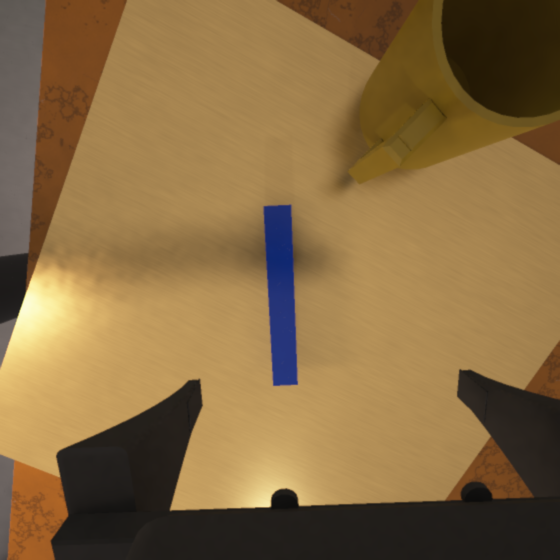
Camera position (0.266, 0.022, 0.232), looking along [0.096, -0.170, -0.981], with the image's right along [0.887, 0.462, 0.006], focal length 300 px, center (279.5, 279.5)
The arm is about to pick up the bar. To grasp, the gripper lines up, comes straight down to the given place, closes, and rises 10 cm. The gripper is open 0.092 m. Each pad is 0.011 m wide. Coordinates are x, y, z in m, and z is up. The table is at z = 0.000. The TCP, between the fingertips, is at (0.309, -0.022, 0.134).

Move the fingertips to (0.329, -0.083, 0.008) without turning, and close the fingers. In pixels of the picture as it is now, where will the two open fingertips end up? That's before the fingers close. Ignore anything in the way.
(231, 376) and (344, 372)

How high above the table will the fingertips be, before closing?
0.008 m

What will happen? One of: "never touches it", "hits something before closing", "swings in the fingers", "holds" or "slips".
holds
